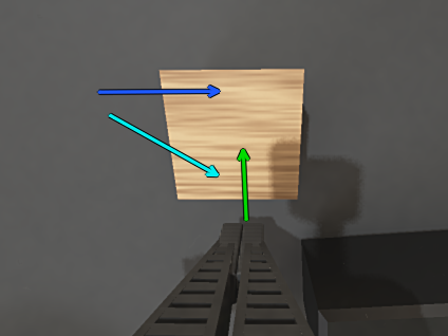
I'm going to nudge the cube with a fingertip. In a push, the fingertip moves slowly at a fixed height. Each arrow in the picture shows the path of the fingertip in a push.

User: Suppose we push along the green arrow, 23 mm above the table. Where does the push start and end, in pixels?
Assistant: From [246, 219] to [243, 150]

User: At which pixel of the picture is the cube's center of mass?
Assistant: [241, 128]

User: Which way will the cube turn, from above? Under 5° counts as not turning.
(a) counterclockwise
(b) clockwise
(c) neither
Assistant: c
